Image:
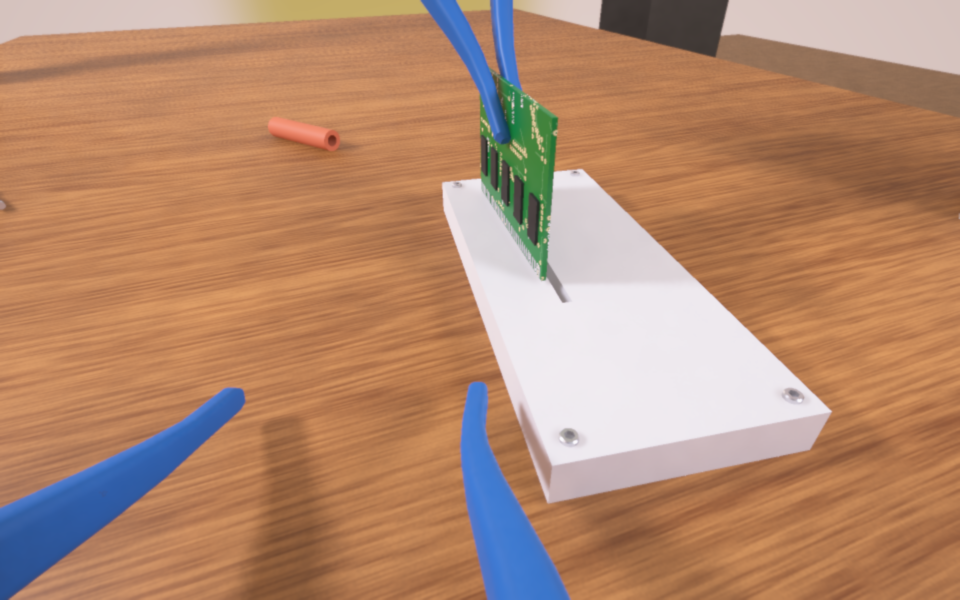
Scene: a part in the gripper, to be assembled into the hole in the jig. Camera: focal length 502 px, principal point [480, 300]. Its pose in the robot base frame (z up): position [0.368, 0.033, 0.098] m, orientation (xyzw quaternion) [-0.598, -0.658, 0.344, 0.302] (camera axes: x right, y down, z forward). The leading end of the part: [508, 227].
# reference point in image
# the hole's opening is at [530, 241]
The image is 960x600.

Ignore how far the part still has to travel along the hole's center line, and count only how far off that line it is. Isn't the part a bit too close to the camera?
No

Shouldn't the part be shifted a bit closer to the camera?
Yes

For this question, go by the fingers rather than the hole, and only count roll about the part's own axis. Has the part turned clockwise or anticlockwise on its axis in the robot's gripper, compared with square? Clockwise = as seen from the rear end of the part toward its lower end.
Clockwise

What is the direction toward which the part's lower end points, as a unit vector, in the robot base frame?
[0.00, 0.00, -1.00]

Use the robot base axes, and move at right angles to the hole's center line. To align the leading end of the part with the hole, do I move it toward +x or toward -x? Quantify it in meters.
+x, 0.0074 m

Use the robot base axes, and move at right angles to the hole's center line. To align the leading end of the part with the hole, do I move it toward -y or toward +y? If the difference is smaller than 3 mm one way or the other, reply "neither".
+y

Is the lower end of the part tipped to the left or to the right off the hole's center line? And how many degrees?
0°

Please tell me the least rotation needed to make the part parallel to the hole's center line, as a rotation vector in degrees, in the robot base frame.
[0, 0, 0]

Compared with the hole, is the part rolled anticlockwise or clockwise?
Anticlockwise

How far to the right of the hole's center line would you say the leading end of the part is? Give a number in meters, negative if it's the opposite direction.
-0.0080

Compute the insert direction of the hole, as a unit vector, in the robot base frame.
[0.00, 0.00, -1.00]
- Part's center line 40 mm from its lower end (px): [510, 112]
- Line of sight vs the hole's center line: 61°
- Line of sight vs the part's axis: 63°
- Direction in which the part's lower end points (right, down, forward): [0.01, 0.81, 0.58]
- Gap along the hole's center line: 0.0012 m
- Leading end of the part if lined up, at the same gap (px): [530, 238]
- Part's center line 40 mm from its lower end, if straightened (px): [510, 112]
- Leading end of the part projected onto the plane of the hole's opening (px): [508, 230]
